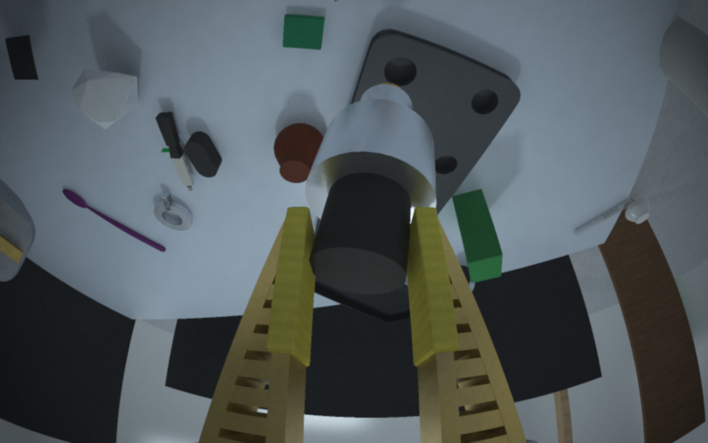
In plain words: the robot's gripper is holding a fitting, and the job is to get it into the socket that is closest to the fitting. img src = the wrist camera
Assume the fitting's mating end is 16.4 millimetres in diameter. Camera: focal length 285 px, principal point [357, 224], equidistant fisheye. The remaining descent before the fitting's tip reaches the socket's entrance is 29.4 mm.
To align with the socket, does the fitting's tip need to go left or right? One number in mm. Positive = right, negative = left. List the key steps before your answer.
Tip at [387, 98], socket at [400, 71]
Gap along the axis ≈ 29.4 mm
Pushed straight in, it lands at [383, 72]
Its miss has a component of 17.2 px left
Scale that way ≈ 1.87 px/mm
Offset = 17.2 / 1.87 = 9.2 mm
Answer: 9.2
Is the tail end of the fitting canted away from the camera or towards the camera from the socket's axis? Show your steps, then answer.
Tip at [387, 98]
50 mm back along its center line: [374, 171]
If it were straight, that would be at [399, 173]
The difference has a component of 5.2 px towards the camera
At about 2.27 px/mm, that's 5.2 / 2.27 = 2.3 mm
Its tail end leans asin(2.3 / 50) = 3° that way, so its tip points away from the camera
Answer: Towards
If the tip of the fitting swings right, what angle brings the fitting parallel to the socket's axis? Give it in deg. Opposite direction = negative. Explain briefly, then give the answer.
Tip at [387, 98]
50 mm back along its center line: [374, 171]
If it were straight, that would be at [399, 173]
The difference has a component of 23.6 px left
At about 3.12 px/mm, that's 23.6 / 3.12 = 7.6 mm
Its tail end leans asin(7.6 / 50) = 9° that way, so its tip points right
Answer: -9
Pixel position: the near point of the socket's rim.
[397, 57]
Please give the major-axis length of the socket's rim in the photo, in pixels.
33 px
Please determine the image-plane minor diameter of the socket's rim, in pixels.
29 px
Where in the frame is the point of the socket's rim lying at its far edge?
[403, 85]
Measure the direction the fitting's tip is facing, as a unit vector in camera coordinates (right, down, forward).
[0.16, -0.80, 0.58]
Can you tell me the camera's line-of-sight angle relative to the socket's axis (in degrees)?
25 degrees
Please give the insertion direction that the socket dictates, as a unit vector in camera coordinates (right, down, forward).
[0.00, -0.81, 0.59]
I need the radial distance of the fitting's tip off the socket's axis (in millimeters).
9.3 mm
